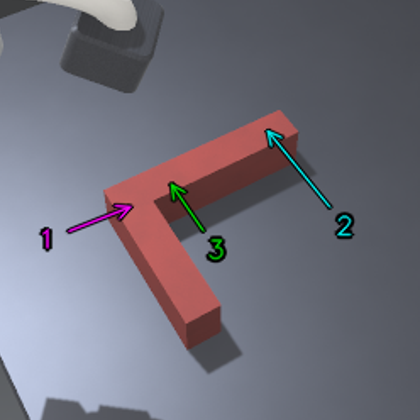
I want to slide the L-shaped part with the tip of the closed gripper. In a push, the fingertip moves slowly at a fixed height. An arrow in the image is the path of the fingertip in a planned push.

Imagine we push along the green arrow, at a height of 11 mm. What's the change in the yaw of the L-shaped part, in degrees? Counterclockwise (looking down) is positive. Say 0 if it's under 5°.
0
